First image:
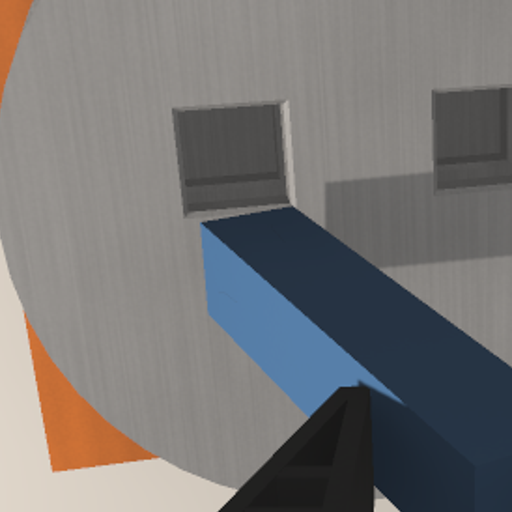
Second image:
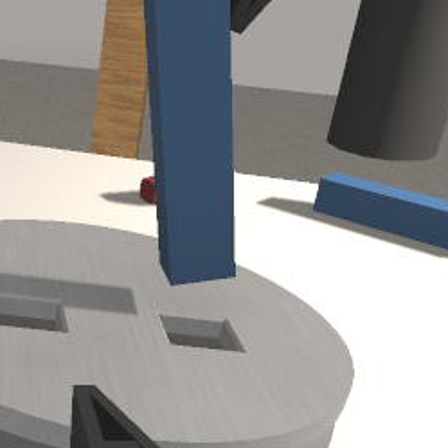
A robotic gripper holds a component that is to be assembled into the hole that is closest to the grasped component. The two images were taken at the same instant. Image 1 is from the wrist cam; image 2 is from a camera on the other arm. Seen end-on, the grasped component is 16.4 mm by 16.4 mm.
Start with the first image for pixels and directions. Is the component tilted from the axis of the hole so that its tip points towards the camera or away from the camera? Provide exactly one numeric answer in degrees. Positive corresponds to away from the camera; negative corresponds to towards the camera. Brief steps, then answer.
Tip at [250, 259]
50 mm back along its center line: [387, 379]
If it were straight, that would be at [289, 387]
The difference has a component of 29.5 px away from the camera
At about 6.53 px/mm, that's 29.5 / 6.53 = 4.5 mm
Its tail end leans asin(4.5 / 50) = 5° that way, so its tip points towards the camera
So: -5

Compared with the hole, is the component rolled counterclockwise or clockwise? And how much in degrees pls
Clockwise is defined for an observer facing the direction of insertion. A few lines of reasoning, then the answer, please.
Across its tip, its midline runs from [204, 268] to [295, 251]
Matched to the hole, that would run from [204, 269] to [295, 250]
So it's rolled about 1° clockwise
So: clockwise, 1 deg

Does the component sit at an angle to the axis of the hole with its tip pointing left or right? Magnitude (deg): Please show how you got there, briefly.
Tip at [250, 259]
50 mm back along its center line: [387, 379]
If it were straight, that would be at [289, 387]
The difference has a component of 96.7 px right
At about 7.39 px/mm, that's 96.7 / 7.39 = 13.1 mm
Its tail end leans asin(13.1 / 50) = 15° that way, so its tip points left
So: left, 15 deg

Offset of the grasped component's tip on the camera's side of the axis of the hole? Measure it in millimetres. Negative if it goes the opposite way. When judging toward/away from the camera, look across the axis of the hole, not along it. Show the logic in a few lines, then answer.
The first image: tip at [250, 259], hole at [235, 159]
The second image: tip at [196, 270], hole at [199, 330]
Let g be the gap along the axis, d the offset away from the first image's camera, and s the offset to the right in the first image
s ≈ -2.8 mm
In the first image it looks 16.5 mm out along the axis: 0.28 g + 0.96 d + 0.02 s = 16.5
In the second image it looks 15.2 mm out along the axis: 0.91 g + 0.35 d - 0.21 s = 15.2
Solving: g = 10.6 mm, d = 14.1 mm
So: -14.1
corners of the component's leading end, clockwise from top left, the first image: [199, 222], [292, 205], [297, 294], [208, 313]
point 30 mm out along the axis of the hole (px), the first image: [254, 213]
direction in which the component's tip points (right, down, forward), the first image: [-0.52, -0.39, 0.76]
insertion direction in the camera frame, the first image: [-0.26, -0.41, 0.87]
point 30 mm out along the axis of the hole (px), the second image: [230, 219]
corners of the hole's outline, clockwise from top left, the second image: [158, 311], [224, 319], [242, 350], [172, 343]
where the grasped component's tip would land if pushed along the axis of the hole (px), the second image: [186, 306]
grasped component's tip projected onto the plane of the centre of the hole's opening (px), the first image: [244, 239]
